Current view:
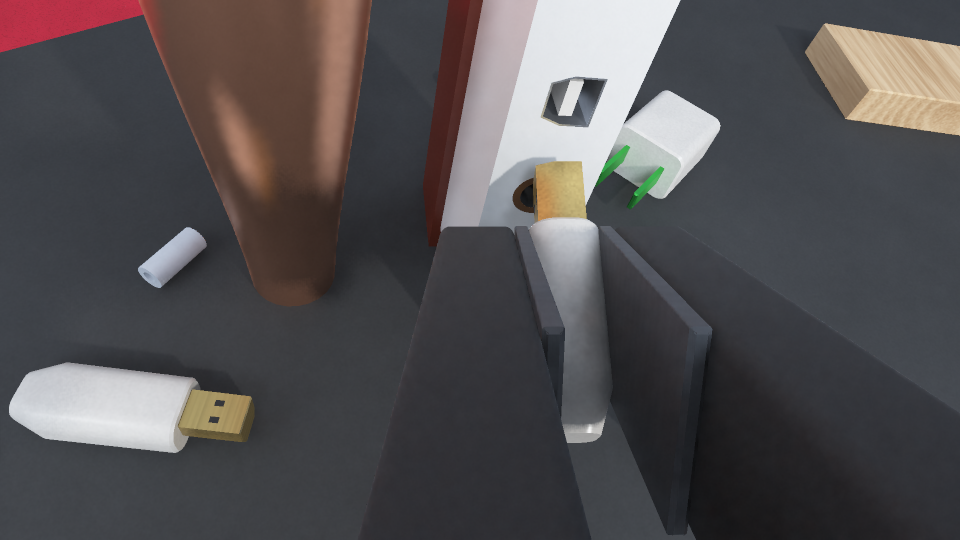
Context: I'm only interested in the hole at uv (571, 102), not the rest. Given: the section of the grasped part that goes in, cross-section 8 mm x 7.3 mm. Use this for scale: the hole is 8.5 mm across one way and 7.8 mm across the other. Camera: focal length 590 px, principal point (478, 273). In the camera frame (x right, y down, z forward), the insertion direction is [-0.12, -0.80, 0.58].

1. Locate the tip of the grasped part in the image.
(556, 173)

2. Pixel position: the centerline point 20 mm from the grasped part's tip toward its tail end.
(562, 284)

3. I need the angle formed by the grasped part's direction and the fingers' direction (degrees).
49.2

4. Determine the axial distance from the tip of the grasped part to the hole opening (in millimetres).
3.0

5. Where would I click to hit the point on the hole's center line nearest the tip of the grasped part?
(576, 114)

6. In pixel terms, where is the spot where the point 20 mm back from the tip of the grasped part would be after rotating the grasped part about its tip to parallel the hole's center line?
(583, 269)

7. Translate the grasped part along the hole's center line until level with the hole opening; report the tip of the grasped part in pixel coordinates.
(552, 161)

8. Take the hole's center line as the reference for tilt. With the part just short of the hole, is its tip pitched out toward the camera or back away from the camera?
Out toward the camera

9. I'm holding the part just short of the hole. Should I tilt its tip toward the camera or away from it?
Away from the camera.

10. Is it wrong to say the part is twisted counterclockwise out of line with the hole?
No

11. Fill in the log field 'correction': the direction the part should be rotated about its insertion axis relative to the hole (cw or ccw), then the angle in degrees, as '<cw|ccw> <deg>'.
cw 10.8

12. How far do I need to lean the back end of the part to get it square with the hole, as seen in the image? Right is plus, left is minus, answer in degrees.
10.5°

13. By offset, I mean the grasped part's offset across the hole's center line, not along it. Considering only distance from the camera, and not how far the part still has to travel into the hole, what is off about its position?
It is too far from the camera

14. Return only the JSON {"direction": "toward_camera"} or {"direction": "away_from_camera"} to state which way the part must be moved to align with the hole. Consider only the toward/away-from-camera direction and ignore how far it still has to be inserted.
{"direction": "toward_camera"}
